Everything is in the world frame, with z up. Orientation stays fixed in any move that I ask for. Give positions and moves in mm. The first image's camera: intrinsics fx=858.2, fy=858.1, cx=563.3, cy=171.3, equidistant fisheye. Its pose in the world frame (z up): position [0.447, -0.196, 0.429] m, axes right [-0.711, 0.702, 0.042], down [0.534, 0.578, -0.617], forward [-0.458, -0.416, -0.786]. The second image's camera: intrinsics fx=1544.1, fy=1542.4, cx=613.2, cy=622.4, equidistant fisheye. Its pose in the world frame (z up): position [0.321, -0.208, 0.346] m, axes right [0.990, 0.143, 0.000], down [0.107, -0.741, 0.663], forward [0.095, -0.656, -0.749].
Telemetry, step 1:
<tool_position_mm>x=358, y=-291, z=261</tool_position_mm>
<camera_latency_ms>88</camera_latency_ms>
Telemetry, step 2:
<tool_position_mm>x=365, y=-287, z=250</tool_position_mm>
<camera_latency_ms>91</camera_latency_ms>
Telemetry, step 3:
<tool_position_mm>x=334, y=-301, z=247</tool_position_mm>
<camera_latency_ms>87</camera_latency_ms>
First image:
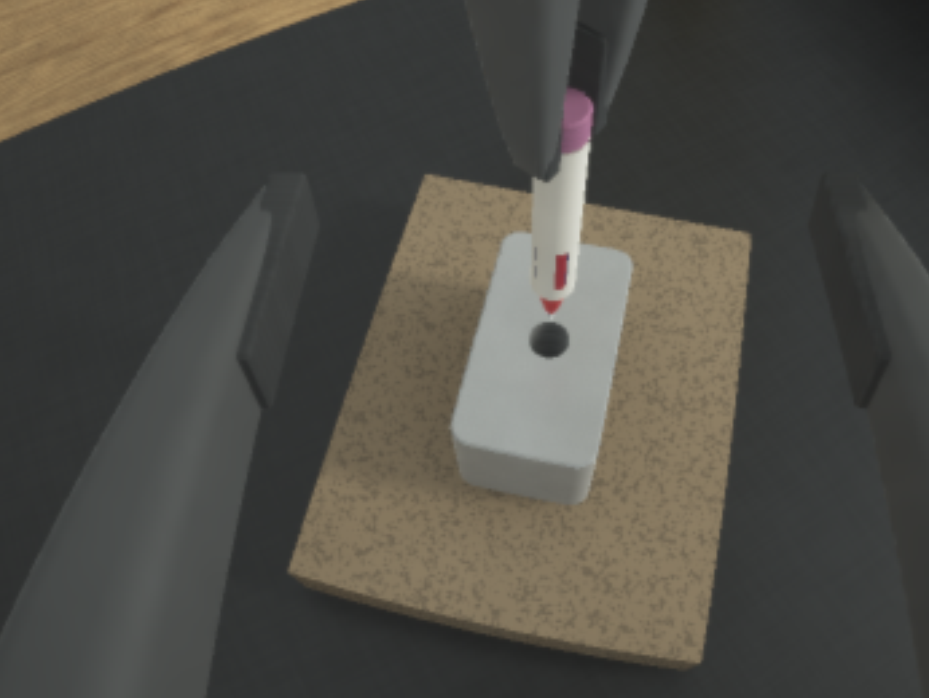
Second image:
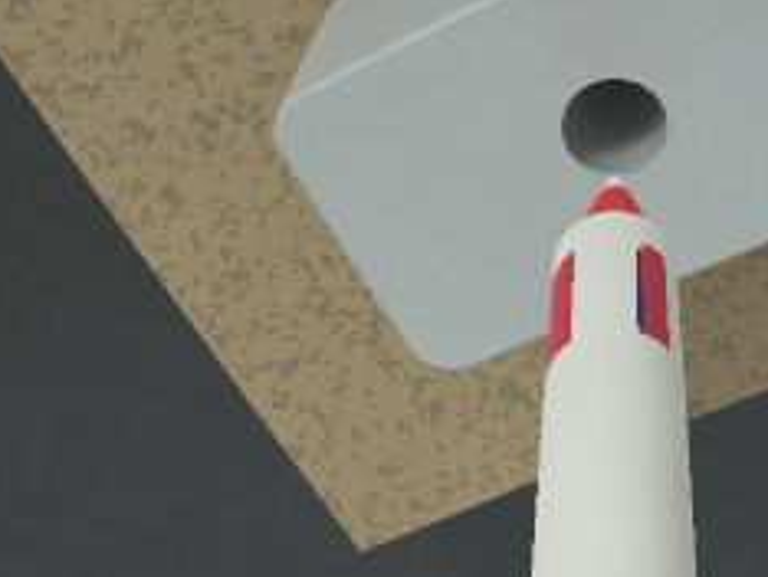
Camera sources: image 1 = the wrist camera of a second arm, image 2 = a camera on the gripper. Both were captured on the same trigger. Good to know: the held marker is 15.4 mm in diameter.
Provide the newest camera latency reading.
87 ms
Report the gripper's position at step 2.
x=365, y=-287, z=250
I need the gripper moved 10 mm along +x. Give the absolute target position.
x=344, y=-301, z=247
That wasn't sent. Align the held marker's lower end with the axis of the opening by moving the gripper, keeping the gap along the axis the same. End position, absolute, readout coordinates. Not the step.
x=334, y=-301, z=247
